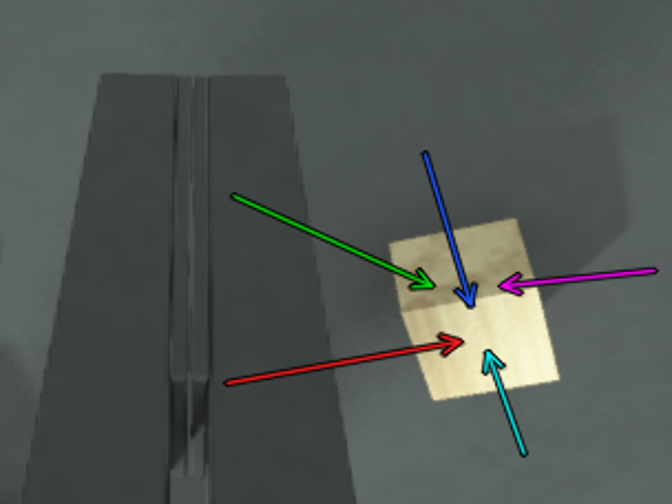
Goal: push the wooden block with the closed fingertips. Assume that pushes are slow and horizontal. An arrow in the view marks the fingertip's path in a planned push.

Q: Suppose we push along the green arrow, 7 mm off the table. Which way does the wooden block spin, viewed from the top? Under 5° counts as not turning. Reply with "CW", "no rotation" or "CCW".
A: no rotation

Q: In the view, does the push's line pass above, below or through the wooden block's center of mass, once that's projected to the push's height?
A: Through it

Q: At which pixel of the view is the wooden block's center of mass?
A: (473, 311)
